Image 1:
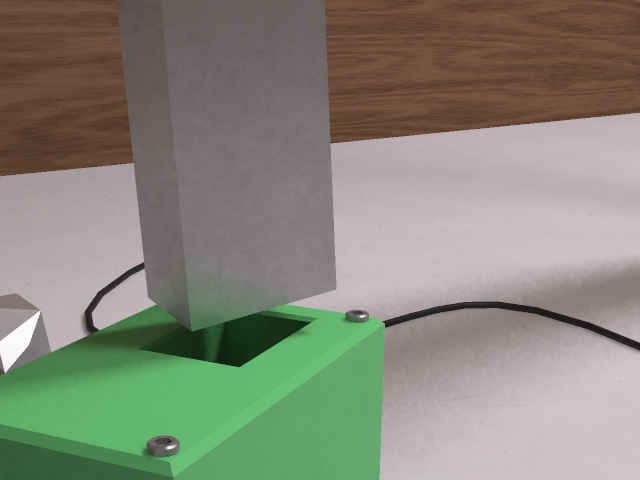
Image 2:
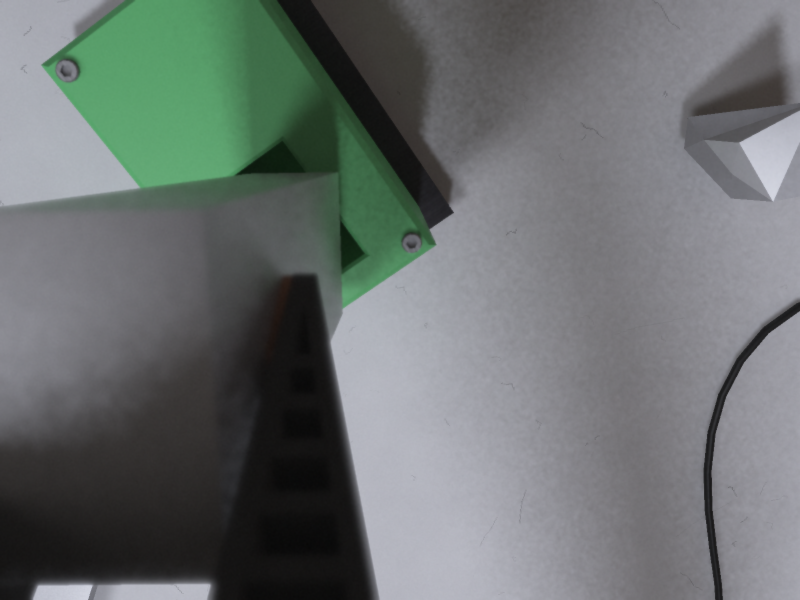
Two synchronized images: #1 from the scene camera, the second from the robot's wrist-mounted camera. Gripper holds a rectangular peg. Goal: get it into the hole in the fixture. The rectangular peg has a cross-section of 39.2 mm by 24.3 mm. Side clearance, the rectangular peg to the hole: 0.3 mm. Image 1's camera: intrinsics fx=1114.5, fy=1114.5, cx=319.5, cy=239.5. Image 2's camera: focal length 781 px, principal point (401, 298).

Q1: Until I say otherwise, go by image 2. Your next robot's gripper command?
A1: Swing the rectangular peg's tail end 5° right and 7° down in the image, pivoting on its tip. Roll it 34° counterclockwise, as seen from its tail end. Shift the rectangular peg 2.4 mm left and 4.0 mm up in the image. Then push it straight in.
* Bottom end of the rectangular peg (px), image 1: (242, 293)
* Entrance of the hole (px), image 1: (231, 332)
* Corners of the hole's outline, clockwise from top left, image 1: (142, 348), (227, 305), (312, 318), (237, 365)
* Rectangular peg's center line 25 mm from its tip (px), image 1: (235, 196)
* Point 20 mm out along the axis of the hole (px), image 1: (232, 252)
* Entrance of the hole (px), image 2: (289, 223)
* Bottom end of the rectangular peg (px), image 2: (296, 244)
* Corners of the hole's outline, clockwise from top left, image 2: (210, 192), (282, 140), (365, 254), (296, 301)
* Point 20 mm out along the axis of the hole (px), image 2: (284, 240)
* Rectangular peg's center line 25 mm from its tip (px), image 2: (281, 256)
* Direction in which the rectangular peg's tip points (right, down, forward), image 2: [0.01, -0.18, 0.98]
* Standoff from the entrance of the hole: 8.8 mm
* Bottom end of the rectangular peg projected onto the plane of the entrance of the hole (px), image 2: (298, 237)
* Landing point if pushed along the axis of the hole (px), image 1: (242, 327)

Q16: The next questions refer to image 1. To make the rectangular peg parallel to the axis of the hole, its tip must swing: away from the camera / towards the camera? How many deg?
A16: 7° towards

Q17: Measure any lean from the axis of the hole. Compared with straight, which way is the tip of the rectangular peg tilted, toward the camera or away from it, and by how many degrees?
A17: Away from the camera, 7°
